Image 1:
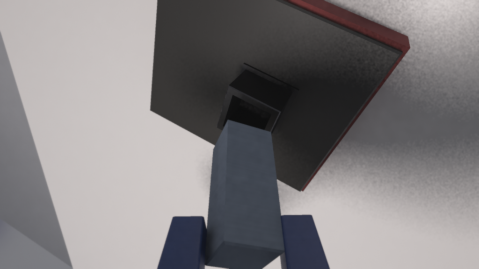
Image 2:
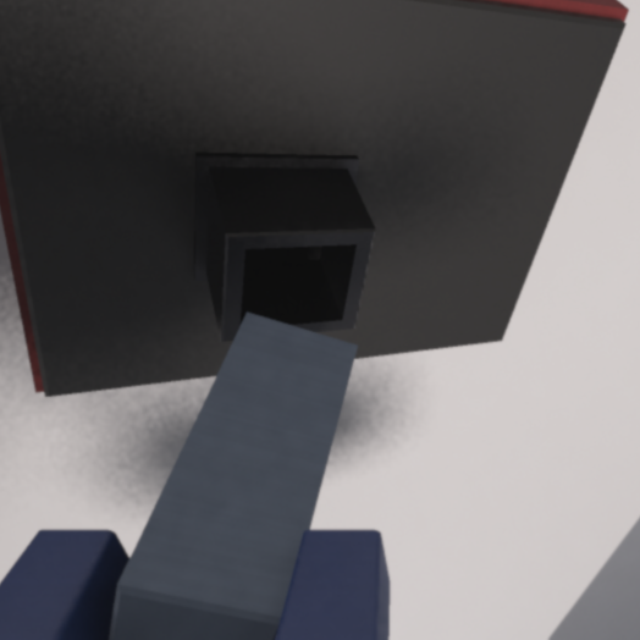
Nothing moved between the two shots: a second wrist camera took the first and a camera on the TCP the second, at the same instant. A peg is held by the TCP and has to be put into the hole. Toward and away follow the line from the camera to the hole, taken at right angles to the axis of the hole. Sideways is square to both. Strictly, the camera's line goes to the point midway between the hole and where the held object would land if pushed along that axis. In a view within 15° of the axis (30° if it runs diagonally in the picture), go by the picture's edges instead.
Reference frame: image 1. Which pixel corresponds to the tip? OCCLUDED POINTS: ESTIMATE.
(241,139)
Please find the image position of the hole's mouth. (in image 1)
(245,120)
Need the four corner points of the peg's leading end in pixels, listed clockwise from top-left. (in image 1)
(228,120), (268,131), (251,156), (215,147)
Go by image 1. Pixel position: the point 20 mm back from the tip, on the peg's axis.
(241,183)
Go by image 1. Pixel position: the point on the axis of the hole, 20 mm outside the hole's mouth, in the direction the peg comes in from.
(225,146)
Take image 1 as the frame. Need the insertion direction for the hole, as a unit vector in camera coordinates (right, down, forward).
[0.40, -0.54, 0.74]
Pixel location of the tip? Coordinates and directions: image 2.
(292,364)
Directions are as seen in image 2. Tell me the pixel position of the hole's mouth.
(297,287)
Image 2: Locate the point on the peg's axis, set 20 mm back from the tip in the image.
(256,464)
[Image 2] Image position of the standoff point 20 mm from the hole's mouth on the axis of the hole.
(325,372)
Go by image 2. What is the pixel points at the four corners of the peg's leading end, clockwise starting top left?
(251,313), (354,344), (329,410), (233,383)
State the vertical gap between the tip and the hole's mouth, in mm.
15.2
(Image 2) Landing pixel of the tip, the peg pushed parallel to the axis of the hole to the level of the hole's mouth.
(273,300)
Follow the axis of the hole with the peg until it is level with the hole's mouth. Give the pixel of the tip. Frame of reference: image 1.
(255,120)
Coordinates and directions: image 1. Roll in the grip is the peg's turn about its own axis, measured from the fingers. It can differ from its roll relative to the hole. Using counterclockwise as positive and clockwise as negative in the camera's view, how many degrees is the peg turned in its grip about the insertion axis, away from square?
-23°
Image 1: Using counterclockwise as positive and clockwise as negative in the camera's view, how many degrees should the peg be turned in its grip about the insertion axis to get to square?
+23°
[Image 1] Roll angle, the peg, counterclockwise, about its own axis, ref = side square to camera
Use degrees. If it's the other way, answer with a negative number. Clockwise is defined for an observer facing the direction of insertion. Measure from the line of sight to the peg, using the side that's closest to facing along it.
-23
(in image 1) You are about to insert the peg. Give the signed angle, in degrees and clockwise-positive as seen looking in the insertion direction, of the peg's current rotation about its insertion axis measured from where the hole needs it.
+7°
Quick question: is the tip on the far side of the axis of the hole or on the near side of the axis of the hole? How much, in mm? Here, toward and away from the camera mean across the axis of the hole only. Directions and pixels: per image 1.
3.3 mm to the near side
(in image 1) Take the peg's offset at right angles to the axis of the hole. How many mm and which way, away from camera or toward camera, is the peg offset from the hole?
3.3 mm toward the camera.
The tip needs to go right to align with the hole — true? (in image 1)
no
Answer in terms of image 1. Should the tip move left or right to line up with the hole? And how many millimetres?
3.2 mm left
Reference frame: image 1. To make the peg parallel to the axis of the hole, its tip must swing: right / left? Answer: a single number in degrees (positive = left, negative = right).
-26
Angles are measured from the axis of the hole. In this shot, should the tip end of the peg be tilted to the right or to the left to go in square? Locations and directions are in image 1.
It should be tilted to the right.
